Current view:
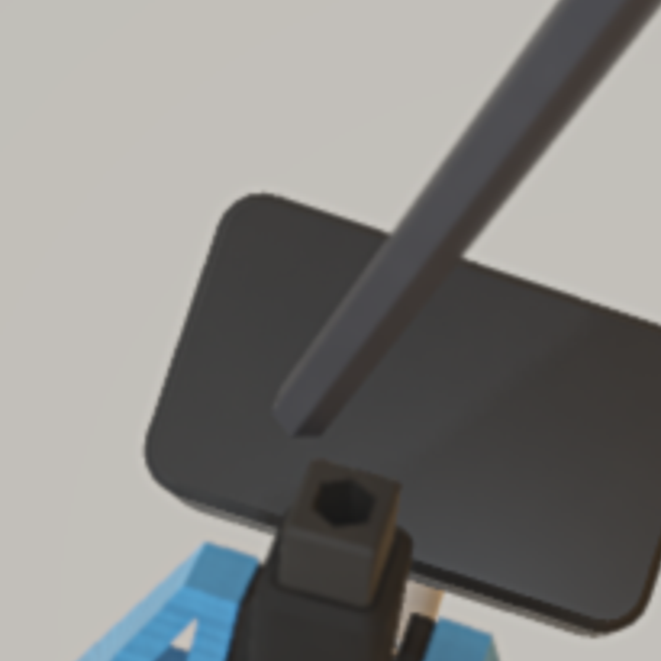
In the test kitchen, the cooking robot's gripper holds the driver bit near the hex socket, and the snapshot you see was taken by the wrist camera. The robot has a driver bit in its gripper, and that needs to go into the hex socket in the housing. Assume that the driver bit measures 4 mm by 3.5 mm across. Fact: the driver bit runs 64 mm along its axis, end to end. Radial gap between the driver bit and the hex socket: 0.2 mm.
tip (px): (299,413)
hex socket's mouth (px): (343,503)
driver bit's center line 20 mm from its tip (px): (416,258)
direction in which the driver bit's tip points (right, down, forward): [-0.46, 0.34, 0.82]
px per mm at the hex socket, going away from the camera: 11.6
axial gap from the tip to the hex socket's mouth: 6 mm
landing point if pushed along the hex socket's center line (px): (293,473)

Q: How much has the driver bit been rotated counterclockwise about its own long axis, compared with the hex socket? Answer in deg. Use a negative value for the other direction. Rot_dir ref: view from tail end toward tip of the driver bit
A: 2

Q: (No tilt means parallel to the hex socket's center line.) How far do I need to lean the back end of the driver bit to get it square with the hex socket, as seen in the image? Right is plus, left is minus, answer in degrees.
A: -16°

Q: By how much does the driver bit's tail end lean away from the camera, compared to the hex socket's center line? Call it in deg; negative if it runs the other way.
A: -13

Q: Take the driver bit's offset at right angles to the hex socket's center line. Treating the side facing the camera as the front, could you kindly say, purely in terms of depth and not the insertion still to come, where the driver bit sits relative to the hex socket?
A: Behind it

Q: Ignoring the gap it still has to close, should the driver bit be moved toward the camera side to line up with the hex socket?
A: Yes
